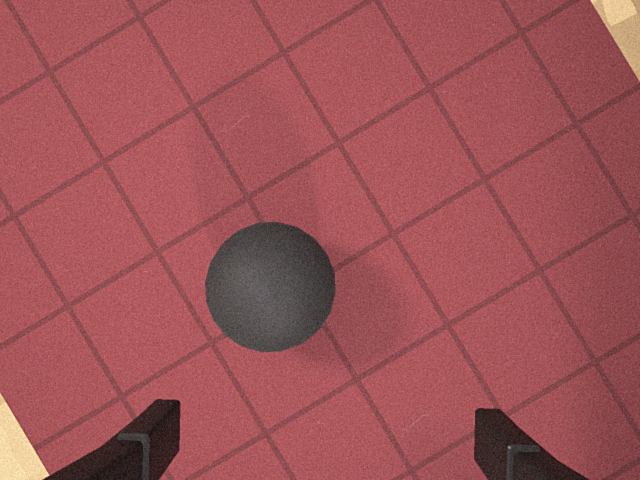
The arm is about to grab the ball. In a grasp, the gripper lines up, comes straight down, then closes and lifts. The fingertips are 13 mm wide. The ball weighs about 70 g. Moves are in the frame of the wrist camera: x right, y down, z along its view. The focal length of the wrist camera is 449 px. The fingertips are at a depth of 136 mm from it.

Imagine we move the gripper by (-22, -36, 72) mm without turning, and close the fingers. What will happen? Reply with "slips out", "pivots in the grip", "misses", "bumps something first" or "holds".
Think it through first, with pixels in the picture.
Open fingertips: (181, 284) and (373, 289)
Their height above the table: 35 mm
Way in: clear.
The fingers overlap it by 25 mm from their tips.
Width at the pads: 59 mm
Once gripped, the pads press on it about 10° from head-on.
Weight: about 70 g
Center of mass: (271, 286), 0 mm horizontally from the middle of where it's gripped
The pads can hold that.
Answer: holds
